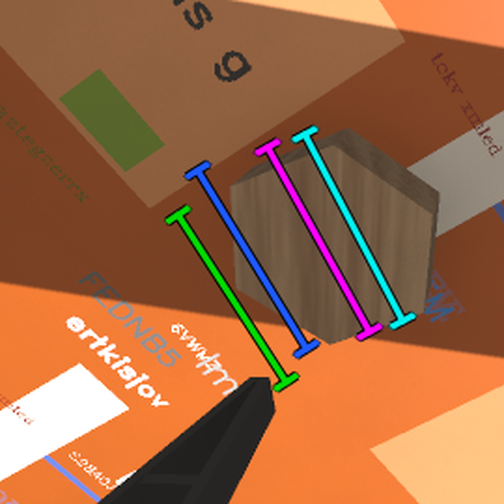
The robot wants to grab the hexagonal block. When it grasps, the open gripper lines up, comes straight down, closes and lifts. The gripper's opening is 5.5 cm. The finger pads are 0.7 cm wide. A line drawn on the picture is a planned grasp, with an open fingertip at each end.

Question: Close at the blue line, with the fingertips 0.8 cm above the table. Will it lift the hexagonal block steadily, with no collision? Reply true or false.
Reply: false
